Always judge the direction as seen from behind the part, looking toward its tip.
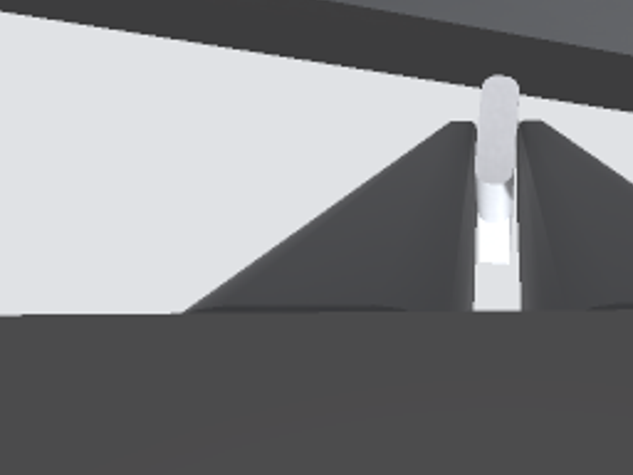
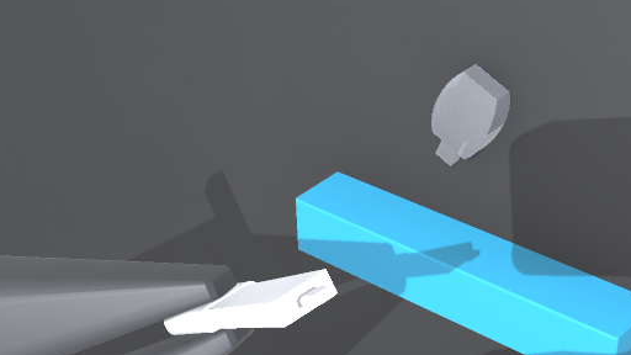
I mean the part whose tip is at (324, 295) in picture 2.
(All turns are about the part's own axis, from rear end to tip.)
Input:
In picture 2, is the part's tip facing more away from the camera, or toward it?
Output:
Toward
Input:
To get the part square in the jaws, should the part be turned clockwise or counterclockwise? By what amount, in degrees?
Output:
Counterclockwise, 5°
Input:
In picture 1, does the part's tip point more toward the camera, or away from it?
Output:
Away
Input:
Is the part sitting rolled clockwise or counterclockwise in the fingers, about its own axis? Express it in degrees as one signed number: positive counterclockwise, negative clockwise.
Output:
-5
